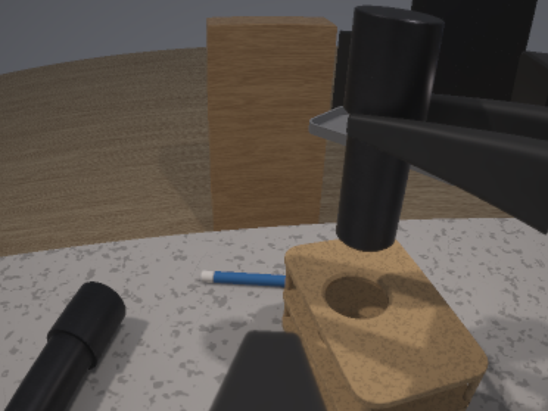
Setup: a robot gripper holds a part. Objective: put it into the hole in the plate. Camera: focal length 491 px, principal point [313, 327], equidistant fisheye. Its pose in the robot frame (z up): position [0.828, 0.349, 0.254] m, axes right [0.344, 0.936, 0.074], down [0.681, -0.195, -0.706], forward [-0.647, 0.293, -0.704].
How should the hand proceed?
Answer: It's lined up and straight, so slide it straight in.

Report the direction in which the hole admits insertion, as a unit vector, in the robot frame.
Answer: [0.00, 0.00, -1.00]

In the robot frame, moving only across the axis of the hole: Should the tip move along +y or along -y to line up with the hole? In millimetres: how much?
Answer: 0.8 mm +y

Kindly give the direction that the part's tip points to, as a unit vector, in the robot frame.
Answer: [0.00, 0.00, -1.00]
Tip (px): [365, 236]
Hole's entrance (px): [357, 294]
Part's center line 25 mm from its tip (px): [372, 192]
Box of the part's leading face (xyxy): [339, 222, 390, 252]
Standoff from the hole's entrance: 36.9 mm
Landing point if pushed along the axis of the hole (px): [355, 293]
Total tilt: 0°
